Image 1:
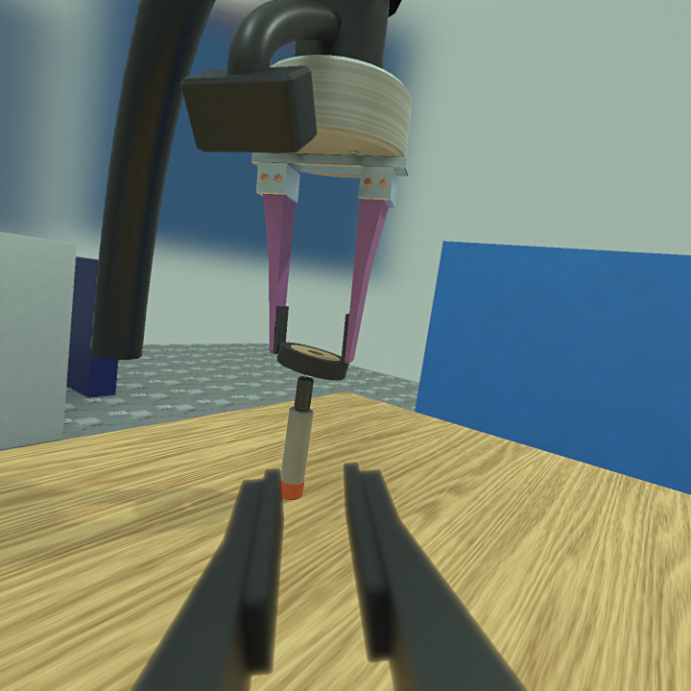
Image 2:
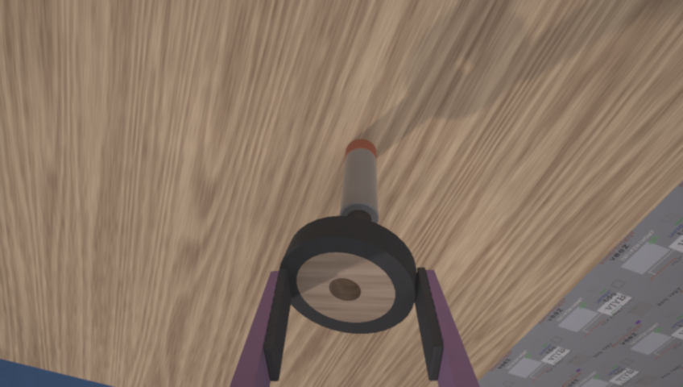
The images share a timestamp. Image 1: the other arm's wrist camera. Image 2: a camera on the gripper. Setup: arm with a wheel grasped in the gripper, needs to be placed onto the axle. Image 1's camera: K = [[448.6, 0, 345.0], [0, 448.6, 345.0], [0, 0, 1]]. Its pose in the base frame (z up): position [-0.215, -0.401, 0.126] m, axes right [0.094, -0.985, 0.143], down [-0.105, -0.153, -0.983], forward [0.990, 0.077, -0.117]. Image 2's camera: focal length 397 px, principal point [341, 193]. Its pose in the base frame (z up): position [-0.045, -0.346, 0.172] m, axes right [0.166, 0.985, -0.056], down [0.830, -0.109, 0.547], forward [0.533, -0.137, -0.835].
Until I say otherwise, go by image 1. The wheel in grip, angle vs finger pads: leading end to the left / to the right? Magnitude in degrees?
Left, 10 deg
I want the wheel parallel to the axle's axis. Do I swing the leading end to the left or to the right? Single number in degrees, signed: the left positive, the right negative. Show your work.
Leading end at [310, 369]
10 mm back along its center line: [315, 352]
If it were straight, that would be at [313, 352]
The difference has a component of 2.4 px to the right
At about 1.72 px/mm, that's 2.4 / 1.72 = 1.4 mm
Its rear end leans asin(1.4 / 10) = 8° that way, so its leading end points to the left
So: -8
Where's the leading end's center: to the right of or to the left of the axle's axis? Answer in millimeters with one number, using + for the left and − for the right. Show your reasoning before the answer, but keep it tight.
Leading end at [310, 369], axle at [306, 377]
Gap along the axis ≈ 5.7 mm
Pushed straight on, it lands at [309, 378]
Its miss has a component of 3.5 px to the right
Scale that way ≈ 1.7 px/mm
Offset = 3.5 / 1.7 = 2.1 mm
So: -2.1
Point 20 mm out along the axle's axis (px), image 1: [310, 344]
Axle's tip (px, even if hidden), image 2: [357, 253]
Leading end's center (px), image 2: [350, 265]
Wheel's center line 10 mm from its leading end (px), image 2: [344, 289]
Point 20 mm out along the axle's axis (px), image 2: [356, 300]
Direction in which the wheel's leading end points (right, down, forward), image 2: [0.19, -0.56, 0.80]
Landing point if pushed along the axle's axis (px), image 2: [351, 253]
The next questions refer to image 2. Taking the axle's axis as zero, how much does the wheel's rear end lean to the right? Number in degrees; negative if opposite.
-8
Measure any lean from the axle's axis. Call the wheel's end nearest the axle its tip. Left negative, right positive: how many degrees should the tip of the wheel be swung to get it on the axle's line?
-8°
